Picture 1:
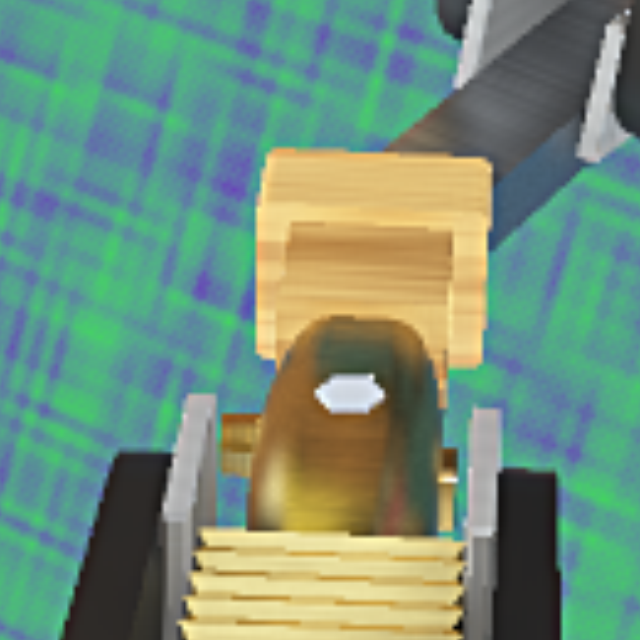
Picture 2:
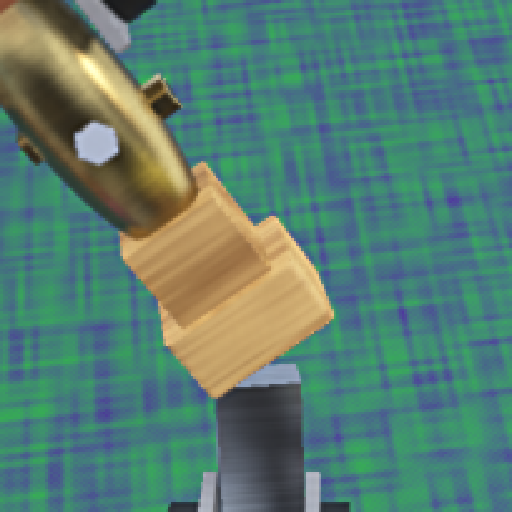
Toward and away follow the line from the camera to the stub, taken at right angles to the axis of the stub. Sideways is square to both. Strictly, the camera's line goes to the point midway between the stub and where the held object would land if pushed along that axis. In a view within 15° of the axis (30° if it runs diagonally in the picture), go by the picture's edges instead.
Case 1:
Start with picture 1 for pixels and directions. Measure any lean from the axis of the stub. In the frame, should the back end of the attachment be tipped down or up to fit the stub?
up
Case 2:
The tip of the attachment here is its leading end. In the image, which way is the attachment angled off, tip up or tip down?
Tip up
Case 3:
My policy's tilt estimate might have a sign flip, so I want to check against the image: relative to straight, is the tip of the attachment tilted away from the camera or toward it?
The tip is tilted away from the camera.
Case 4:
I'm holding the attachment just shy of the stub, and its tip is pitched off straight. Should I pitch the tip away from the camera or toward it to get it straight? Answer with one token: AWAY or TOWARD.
TOWARD
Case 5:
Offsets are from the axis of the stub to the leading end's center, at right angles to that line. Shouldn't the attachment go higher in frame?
No
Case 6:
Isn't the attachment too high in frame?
Yes
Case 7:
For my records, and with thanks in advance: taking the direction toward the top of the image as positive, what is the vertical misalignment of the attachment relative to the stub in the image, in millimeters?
+1.5 mm
